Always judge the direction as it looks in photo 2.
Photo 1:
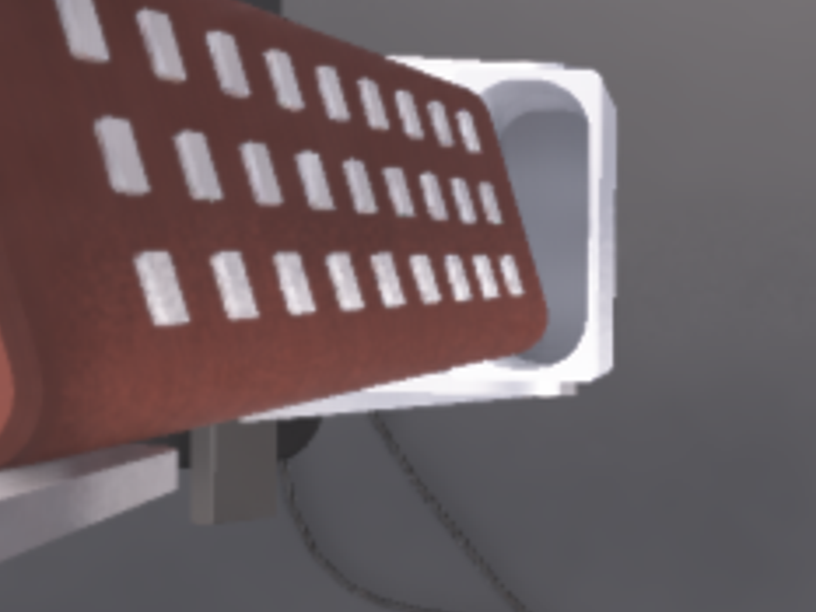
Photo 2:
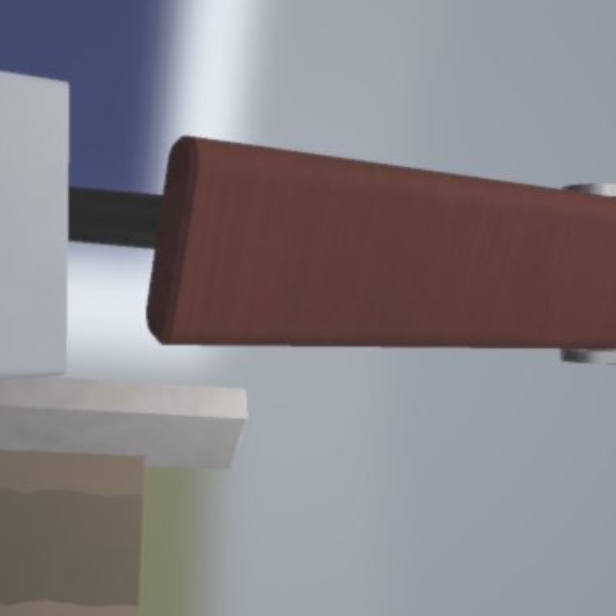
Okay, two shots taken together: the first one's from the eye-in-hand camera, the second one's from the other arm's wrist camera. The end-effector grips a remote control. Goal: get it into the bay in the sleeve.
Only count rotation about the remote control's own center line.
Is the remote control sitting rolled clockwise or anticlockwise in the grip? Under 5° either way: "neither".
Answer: clockwise

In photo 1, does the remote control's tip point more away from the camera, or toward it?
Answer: away
